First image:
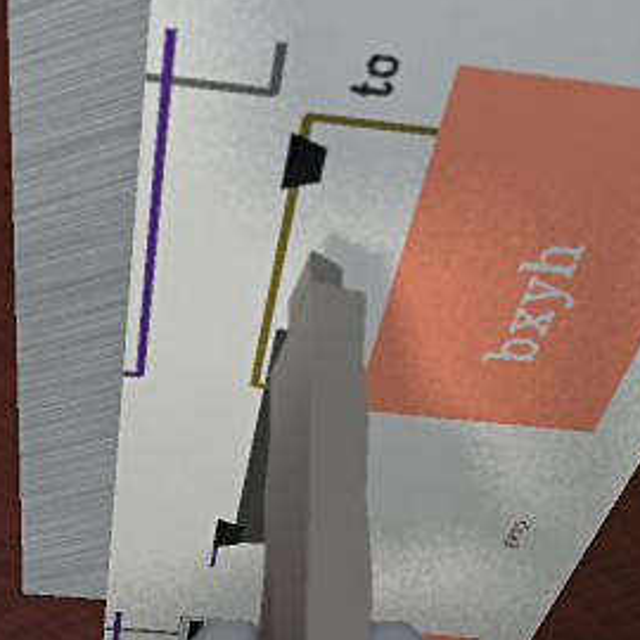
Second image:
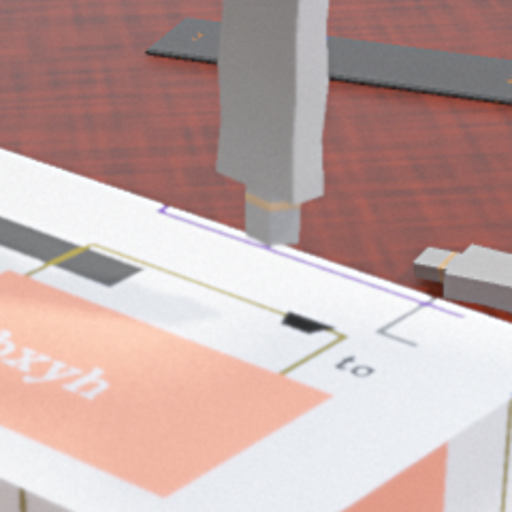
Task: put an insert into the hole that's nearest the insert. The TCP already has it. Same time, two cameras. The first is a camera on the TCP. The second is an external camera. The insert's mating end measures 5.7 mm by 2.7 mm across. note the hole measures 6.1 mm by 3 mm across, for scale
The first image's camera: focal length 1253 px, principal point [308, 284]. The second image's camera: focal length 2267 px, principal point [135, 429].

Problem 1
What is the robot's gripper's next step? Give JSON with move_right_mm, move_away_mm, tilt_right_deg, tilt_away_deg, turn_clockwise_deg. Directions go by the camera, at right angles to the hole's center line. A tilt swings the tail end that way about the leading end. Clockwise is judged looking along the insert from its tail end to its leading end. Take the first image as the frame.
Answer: {"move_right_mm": -0.9, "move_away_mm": -3.6, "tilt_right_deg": 1, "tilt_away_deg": 0, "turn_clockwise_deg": -9}
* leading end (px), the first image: [317, 277]
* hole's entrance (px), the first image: [304, 163]
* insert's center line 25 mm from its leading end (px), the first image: [312, 576]
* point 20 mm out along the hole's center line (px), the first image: [304, 366]
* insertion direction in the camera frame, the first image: [0.00, -0.74, 0.68]
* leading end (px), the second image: [267, 238]
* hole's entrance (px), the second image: [303, 324]
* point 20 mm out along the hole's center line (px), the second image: [308, 129]
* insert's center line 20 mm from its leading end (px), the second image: [273, 36]
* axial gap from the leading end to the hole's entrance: 9 mm
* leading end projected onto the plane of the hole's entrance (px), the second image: [266, 319]
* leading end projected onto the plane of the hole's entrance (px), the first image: [316, 197]

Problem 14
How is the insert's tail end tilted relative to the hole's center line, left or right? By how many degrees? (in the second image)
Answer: right, 1°
